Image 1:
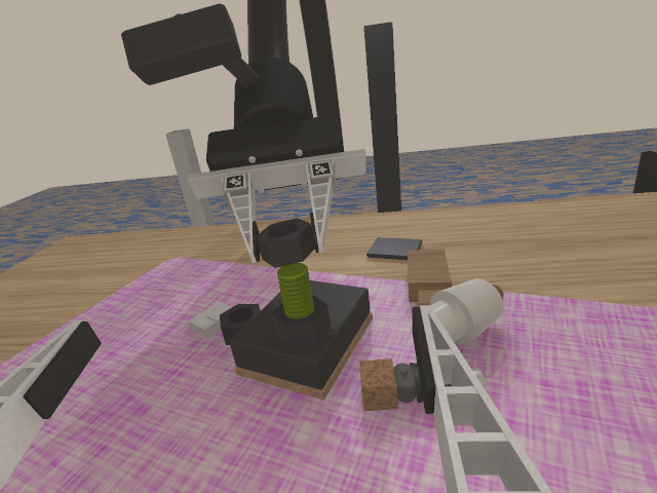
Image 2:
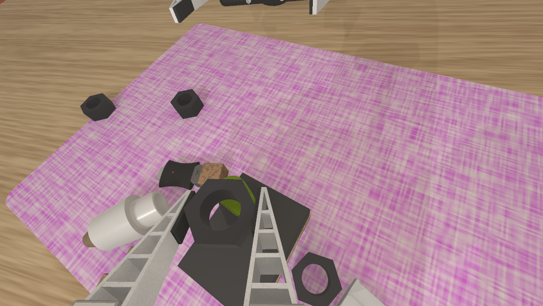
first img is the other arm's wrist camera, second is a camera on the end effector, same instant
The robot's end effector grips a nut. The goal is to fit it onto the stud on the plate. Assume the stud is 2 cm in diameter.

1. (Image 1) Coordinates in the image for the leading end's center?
x=289, y=253
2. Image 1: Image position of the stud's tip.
x=292, y=269
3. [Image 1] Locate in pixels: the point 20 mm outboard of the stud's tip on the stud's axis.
x=286, y=240
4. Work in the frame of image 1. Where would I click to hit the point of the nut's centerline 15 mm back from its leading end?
x=283, y=233
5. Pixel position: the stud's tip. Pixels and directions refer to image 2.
x=230, y=189
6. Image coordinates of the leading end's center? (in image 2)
x=227, y=217
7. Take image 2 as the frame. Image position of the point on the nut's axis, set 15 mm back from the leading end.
x=221, y=210
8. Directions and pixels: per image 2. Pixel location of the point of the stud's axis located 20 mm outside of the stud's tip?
x=219, y=177
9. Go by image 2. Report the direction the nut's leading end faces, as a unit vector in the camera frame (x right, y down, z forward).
[0.02, 0.49, 0.87]
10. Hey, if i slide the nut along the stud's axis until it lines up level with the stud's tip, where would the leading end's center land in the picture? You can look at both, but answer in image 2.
x=228, y=218
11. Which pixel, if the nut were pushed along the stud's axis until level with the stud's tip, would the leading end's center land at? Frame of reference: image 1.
x=290, y=257
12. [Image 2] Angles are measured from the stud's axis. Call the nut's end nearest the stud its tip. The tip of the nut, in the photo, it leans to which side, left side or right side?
left
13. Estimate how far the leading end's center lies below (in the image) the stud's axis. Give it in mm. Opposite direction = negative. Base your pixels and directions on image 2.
17
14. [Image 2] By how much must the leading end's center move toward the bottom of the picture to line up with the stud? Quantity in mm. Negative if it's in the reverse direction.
-17
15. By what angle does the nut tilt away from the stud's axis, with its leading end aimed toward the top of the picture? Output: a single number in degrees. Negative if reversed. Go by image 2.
0
